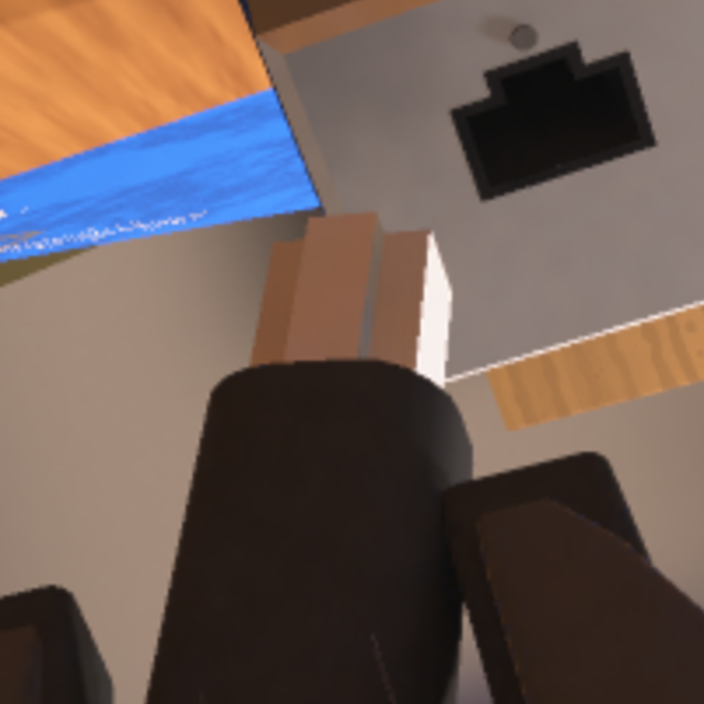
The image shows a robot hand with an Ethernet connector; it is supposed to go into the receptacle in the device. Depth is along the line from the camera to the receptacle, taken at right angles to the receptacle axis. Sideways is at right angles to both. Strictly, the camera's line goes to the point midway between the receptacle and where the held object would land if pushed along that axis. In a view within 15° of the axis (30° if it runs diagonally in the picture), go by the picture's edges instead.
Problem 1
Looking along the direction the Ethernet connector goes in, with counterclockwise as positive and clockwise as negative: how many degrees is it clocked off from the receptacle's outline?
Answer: -3°
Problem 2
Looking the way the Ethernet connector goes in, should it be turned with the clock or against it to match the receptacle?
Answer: Against it
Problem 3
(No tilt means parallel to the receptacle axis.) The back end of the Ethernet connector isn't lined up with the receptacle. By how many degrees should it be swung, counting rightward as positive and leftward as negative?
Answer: +18°
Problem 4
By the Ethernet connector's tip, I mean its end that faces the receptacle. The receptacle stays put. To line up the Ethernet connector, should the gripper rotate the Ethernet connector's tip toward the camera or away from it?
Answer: Rotate the tip 8° away from the camera.
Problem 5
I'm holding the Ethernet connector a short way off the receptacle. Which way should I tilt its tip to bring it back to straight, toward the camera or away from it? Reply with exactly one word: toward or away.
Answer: away
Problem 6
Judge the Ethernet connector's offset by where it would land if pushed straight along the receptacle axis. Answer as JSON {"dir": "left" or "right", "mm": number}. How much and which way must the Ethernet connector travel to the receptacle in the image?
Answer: {"dir": "right", "mm": 16.7}
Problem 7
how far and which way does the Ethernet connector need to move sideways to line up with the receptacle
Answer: 16.7 mm right
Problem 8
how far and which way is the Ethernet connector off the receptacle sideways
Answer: 16.7 mm left
